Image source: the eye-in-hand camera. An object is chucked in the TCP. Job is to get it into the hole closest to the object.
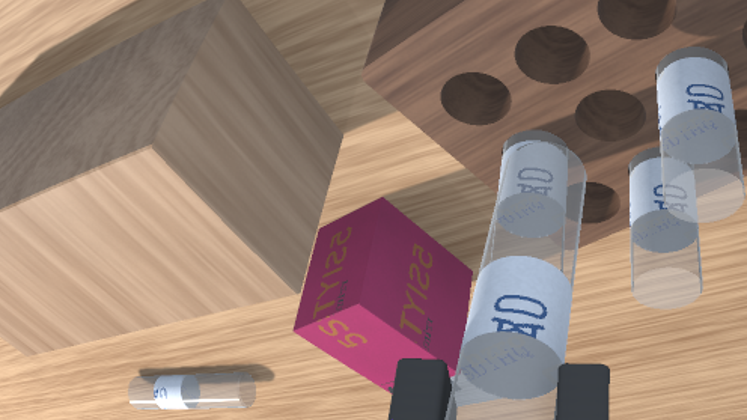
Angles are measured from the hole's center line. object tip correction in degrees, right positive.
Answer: -3.9
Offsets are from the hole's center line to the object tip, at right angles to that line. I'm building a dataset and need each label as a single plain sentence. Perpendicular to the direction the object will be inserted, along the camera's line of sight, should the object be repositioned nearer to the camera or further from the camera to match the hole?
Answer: It should be repositioned nearer to the camera.
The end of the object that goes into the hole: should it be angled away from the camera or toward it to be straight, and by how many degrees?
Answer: Toward the camera, 9.6°
